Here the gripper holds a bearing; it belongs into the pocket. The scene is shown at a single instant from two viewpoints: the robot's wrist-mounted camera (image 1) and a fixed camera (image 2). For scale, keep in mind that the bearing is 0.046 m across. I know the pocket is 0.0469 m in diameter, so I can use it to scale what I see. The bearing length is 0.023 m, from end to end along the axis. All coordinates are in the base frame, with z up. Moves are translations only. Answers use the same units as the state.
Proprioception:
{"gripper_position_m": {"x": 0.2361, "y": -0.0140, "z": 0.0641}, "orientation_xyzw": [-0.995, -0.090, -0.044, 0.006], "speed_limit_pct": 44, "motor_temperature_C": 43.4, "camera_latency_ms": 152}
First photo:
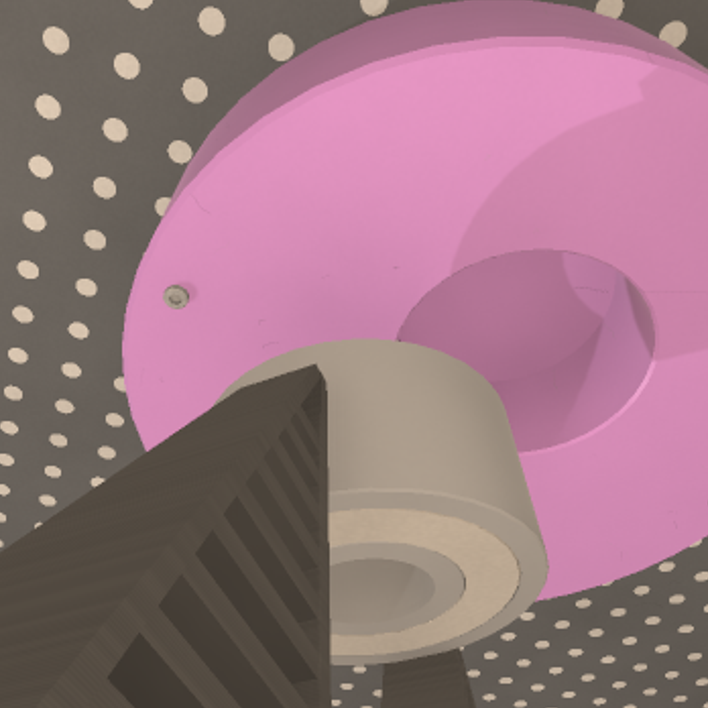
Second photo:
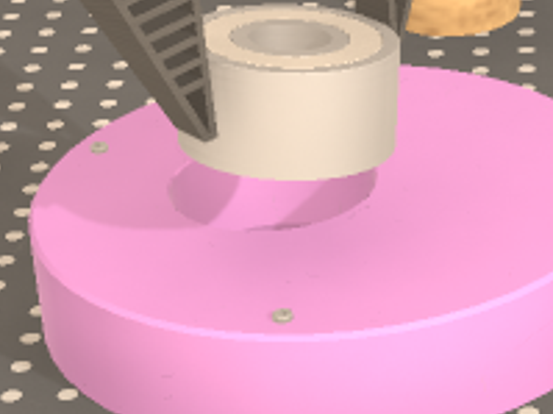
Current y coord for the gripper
-0.0140 m

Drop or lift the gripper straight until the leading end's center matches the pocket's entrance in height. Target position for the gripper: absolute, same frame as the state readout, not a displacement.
{"x": 0.2361, "y": -0.0140, "z": 0.0397}

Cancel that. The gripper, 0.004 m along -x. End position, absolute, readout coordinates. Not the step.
{"x": 0.2321, "y": -0.0140, "z": 0.0641}
